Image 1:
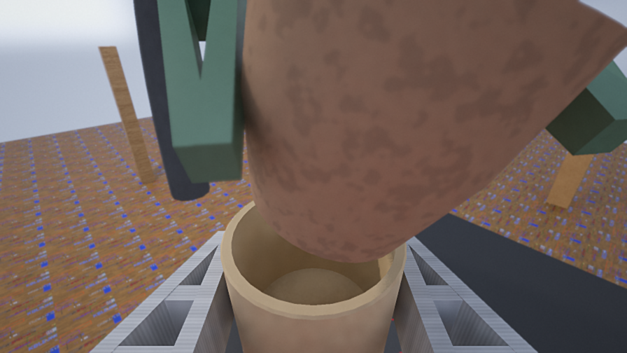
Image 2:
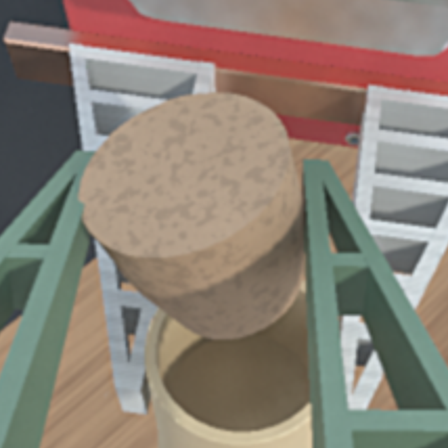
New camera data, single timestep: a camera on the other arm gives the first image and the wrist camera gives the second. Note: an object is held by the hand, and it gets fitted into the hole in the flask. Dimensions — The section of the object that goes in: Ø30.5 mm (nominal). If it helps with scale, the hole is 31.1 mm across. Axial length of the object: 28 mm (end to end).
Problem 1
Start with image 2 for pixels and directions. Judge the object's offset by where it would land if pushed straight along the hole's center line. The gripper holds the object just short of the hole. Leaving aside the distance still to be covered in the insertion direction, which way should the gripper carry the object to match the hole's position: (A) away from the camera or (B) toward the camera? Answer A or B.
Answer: B
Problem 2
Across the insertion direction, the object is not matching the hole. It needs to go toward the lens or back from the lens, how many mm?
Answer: Toward the lens, 6.5 mm.
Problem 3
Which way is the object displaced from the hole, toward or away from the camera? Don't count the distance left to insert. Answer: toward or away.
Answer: away
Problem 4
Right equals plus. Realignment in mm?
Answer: 1.6 mm
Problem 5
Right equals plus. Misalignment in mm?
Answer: -1.6 mm
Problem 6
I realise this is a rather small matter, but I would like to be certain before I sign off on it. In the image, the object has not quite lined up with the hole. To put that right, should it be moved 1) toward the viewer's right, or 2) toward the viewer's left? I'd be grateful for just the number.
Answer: 1
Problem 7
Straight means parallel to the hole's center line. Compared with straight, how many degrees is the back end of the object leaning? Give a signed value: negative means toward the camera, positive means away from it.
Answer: +8°
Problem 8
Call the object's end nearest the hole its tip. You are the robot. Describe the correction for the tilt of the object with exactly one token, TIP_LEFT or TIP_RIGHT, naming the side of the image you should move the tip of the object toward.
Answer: TIP_LEFT
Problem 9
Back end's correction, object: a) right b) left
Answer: a
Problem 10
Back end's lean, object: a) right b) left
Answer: b
